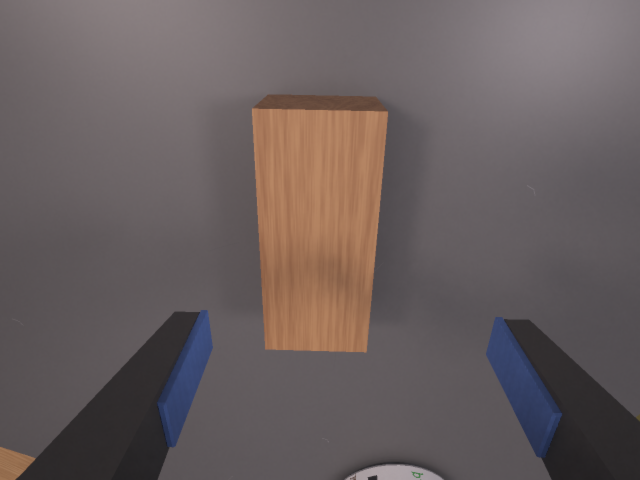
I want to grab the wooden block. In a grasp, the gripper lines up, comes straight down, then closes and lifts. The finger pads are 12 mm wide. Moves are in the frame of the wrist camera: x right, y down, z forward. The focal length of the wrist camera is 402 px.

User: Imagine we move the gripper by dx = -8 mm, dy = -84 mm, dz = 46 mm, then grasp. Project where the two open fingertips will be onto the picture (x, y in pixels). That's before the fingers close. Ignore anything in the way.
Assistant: (222, 66) and (412, 69)

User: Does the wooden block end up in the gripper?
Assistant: No.

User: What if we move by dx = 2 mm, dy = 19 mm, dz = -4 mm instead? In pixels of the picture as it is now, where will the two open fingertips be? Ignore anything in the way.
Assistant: (215, 413) and (507, 421)

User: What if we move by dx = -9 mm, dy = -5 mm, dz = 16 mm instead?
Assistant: (192, 298) and (432, 304)

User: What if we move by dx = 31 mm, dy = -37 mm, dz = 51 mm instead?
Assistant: (330, 198) and (515, 202)

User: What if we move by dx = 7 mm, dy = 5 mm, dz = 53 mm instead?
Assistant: (267, 310) and (448, 314)

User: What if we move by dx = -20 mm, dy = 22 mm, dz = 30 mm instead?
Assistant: (174, 376) and (387, 382)

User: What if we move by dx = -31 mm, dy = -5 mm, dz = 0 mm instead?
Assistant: (83, 309) and (361, 315)
